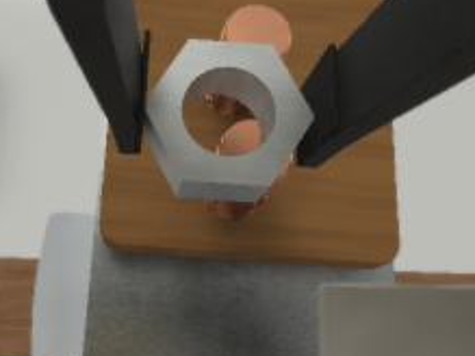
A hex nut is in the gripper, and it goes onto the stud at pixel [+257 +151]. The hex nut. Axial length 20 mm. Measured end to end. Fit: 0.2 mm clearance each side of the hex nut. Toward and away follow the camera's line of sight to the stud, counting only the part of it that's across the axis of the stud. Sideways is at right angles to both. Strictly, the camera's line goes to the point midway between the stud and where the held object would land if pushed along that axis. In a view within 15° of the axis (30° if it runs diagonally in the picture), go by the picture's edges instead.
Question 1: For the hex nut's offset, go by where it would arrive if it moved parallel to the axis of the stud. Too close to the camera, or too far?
Too close.

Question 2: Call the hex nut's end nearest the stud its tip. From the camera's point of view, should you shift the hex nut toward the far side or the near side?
The far side

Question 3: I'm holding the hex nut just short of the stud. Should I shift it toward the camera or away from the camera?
I should shift it away from the camera.

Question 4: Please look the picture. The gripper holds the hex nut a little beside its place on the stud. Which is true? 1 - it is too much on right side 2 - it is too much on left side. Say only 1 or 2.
2

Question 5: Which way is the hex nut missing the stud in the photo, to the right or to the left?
It's missing it to the left.
